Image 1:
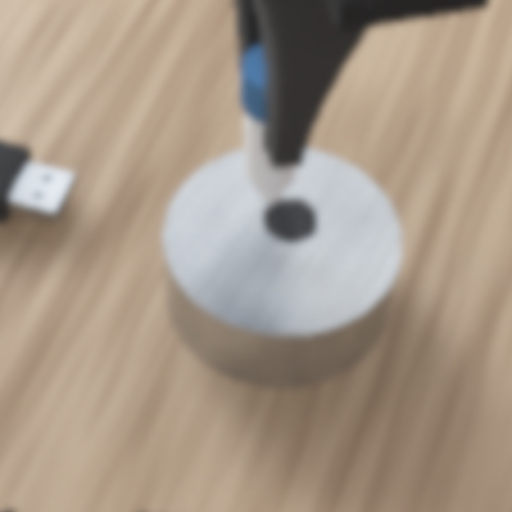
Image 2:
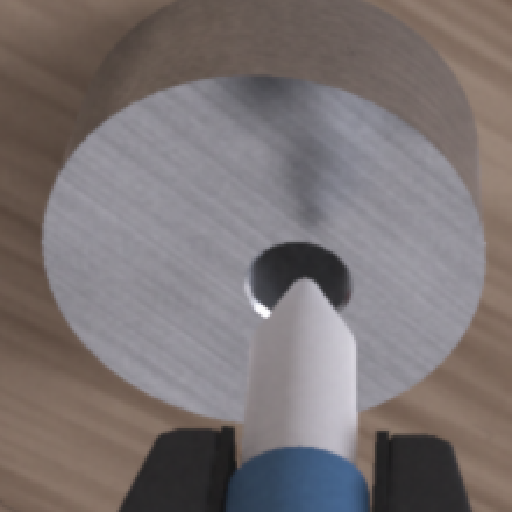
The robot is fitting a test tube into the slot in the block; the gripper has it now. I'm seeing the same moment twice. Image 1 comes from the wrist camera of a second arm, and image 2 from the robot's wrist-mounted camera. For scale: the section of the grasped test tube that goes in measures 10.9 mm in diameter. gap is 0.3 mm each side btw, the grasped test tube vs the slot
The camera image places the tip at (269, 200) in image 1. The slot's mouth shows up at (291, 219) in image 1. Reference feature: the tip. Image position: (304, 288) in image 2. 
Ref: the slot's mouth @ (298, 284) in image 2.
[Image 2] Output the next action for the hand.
Swing the test tube's tail end 3 degrees left, pivoting on its tip. Move the test tube 1 mm left and 5 mm away from the camera. Then slide it straight in.
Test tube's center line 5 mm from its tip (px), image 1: (270, 184)
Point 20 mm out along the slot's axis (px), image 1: (297, 159)
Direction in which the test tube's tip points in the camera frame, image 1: [0.02, 0.66, 0.75]
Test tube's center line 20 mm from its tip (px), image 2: (300, 421)
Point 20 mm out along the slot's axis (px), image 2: (285, 410)
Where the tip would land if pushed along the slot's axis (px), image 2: (308, 251)
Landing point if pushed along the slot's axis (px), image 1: (267, 218)
